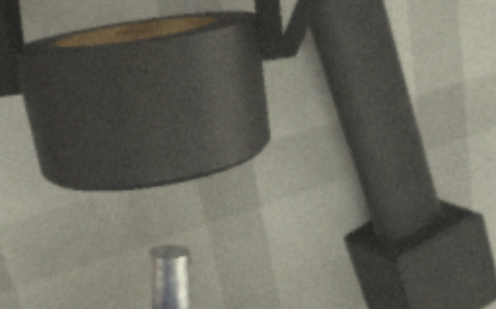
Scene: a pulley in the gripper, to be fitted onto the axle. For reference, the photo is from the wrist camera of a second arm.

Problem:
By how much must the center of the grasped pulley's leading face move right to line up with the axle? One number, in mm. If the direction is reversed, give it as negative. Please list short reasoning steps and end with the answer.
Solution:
Leading end at x=157, y=157, axle at x=169, y=251
Gap along the axis ≈ 12.6 mm
Pushed straight on, it lands at x=161, y=248
Its miss has a component of 7.5 px left
Scale that way ≈ 7.45 px/mm
Offset = 7.5 / 7.45 = 1.0 mm
=> 1.0

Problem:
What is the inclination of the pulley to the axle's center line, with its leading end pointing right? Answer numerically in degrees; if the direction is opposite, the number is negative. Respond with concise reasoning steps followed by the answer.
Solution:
Leading end at x=157, y=157
10 mm back along its center line: x=143, y=77
If it were straight, that would be at x=153, y=77
The difference has a component of 10.4 px left
At about 8.17 px/mm, that's 10.4 / 8.17 = 1.3 mm
Its rear end leans asin(1.3 / 10) = 7° that way, so its leading end points right
=> 7
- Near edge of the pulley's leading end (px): x=157, y=188
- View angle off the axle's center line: 69 degrees
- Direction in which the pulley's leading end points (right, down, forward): [0.13, 0.89, 0.44]
